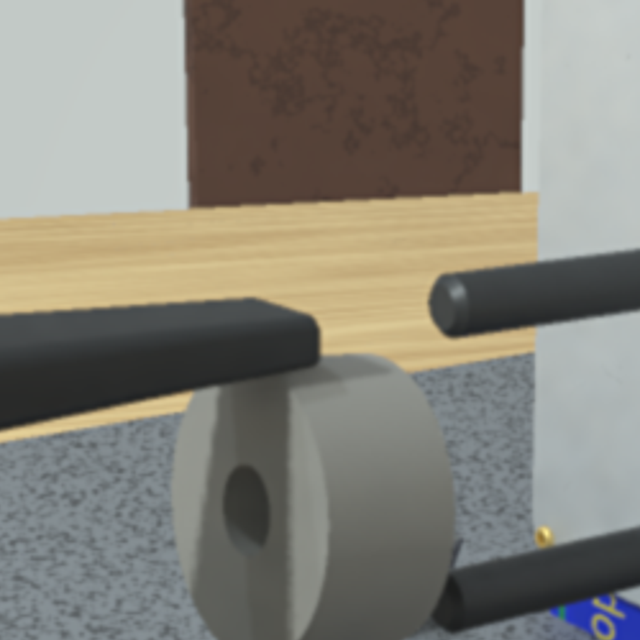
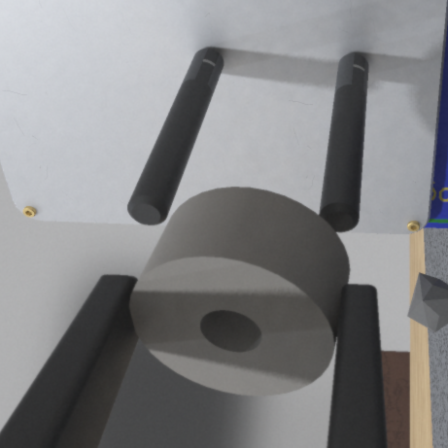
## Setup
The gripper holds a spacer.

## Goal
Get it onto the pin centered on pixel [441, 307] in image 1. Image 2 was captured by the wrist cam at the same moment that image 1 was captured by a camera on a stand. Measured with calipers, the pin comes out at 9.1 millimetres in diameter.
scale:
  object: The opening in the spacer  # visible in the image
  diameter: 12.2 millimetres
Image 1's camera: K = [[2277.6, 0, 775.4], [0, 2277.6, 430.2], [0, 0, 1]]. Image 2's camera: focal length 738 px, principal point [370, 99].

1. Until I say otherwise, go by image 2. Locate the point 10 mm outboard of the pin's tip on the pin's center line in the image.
[132, 247]

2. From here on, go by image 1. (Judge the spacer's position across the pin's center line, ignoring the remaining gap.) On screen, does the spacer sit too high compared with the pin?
No

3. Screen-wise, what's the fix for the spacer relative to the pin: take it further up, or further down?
Take it further up on the screen.

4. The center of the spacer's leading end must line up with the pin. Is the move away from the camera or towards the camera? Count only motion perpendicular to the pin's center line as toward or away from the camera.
towards

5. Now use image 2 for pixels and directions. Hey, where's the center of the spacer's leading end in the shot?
[257, 257]

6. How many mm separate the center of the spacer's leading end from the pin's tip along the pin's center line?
9.7 mm

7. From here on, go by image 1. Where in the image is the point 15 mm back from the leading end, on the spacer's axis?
[275, 508]

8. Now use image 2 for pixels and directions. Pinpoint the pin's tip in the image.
[145, 214]

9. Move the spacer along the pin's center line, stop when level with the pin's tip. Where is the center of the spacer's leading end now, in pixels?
[264, 225]

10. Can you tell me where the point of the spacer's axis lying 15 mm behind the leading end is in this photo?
[237, 313]

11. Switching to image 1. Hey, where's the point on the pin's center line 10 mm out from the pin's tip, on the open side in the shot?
[378, 316]

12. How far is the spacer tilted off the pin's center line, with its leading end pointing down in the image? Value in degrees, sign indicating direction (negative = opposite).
6

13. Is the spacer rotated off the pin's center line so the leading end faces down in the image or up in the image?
down

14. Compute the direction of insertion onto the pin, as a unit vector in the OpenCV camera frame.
[0.74, -0.15, 0.65]

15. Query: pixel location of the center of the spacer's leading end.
[371, 500]

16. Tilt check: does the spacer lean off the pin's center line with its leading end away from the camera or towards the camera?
away

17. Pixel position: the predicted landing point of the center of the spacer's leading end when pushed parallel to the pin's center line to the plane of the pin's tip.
[431, 488]

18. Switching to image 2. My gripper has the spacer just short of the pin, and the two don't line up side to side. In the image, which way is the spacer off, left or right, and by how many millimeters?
Right, 25.7 mm
